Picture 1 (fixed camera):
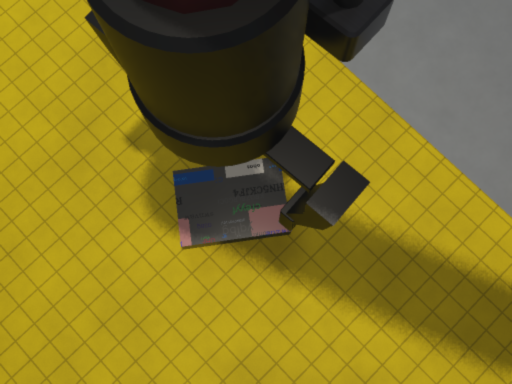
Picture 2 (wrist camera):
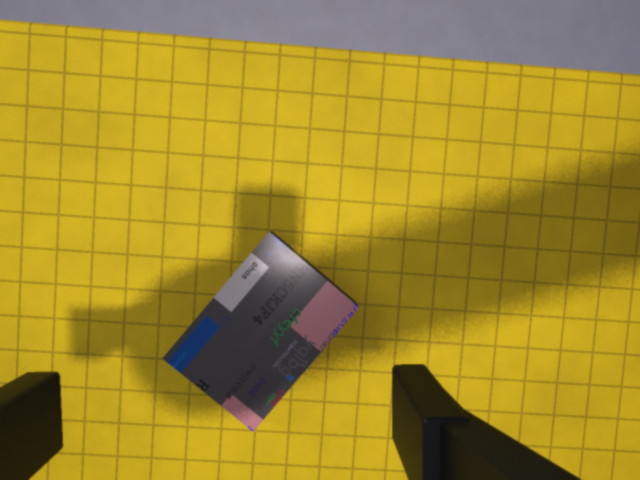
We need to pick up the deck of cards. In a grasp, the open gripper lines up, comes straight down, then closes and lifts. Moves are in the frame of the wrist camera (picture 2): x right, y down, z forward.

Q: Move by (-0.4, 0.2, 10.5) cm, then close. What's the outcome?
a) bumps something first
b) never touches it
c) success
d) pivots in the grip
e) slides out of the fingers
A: b
